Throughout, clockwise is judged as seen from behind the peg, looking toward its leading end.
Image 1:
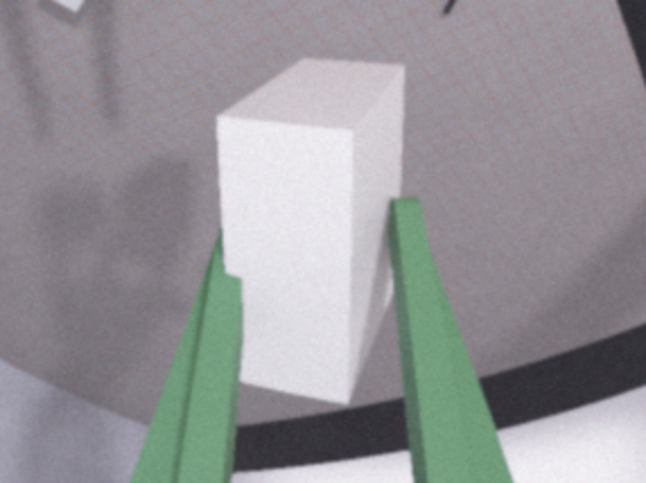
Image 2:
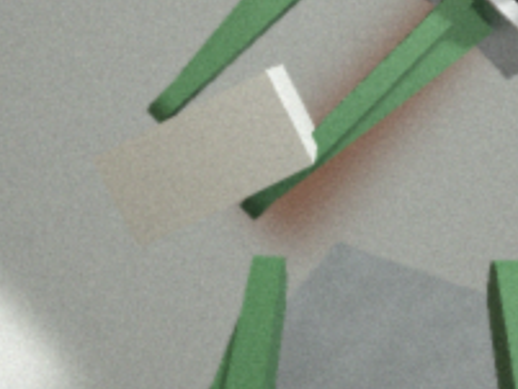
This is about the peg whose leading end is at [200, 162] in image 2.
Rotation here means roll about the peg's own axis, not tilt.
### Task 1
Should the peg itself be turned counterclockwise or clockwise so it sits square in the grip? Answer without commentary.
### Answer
Clockwise
